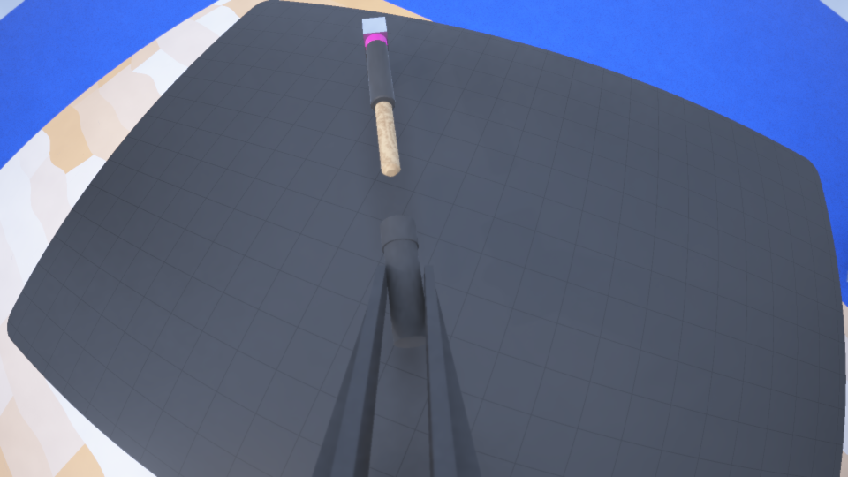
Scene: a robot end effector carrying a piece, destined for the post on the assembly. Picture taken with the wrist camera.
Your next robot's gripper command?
Move the piece 4 mm to the near side. Then push it straight on.
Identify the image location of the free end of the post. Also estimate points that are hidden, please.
(391, 173)
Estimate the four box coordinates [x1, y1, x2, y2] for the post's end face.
[386, 169, 396, 176]
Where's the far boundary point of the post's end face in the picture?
(391, 176)
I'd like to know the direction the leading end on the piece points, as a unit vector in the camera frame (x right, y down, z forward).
[-0.13, -0.85, 0.52]
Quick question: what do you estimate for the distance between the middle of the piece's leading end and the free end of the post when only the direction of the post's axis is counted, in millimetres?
26 mm
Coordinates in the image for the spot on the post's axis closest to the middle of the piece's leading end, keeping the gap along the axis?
(397, 219)
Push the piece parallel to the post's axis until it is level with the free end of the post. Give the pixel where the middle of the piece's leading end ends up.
(391, 178)
